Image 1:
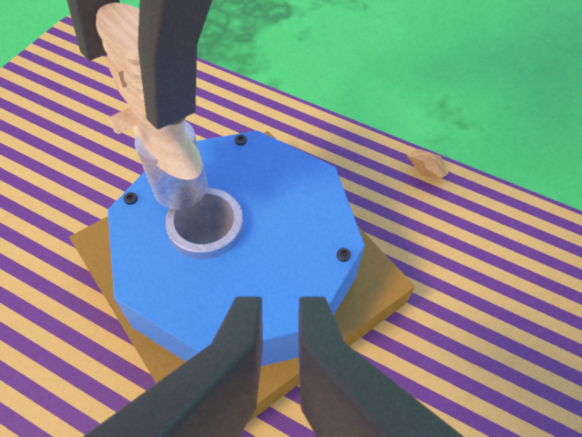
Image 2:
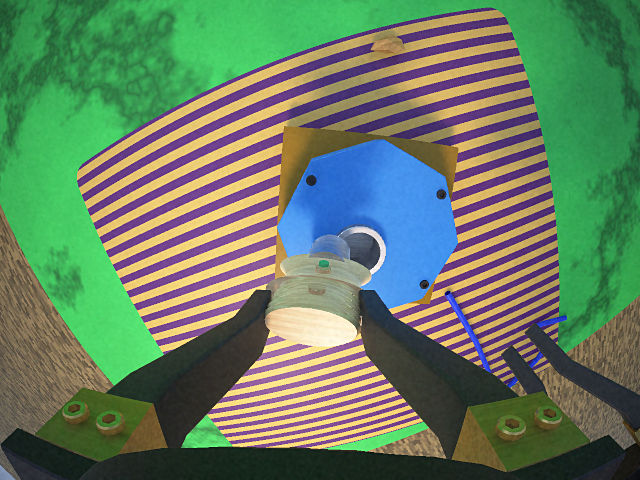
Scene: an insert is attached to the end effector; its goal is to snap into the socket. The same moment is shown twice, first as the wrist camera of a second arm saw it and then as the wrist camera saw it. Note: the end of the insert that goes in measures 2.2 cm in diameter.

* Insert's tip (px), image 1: (181, 189)
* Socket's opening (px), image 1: (204, 218)
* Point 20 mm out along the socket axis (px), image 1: (197, 188)
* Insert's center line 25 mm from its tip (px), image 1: (166, 145)
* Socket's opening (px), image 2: (359, 253)
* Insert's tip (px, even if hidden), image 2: (330, 253)
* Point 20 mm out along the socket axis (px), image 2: (363, 267)
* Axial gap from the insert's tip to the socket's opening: 2.2 mm
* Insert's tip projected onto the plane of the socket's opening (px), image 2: (330, 252)
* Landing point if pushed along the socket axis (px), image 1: (182, 192)
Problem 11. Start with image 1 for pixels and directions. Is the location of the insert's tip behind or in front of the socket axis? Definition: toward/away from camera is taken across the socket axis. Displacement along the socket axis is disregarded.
Behind
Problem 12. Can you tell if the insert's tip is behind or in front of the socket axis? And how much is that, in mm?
14.7 mm behind
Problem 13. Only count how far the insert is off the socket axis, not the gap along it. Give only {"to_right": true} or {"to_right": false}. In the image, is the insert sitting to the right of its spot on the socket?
{"to_right": false}
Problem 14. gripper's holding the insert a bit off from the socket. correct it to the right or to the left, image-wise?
to the right
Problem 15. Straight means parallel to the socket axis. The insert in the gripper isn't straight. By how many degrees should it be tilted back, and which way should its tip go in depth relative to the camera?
6°, tip away from the camera
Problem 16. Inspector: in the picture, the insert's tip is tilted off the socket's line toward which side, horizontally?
Right
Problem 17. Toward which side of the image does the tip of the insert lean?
Right
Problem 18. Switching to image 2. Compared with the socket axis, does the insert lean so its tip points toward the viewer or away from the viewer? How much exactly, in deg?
2° away
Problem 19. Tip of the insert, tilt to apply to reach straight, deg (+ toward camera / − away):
2°
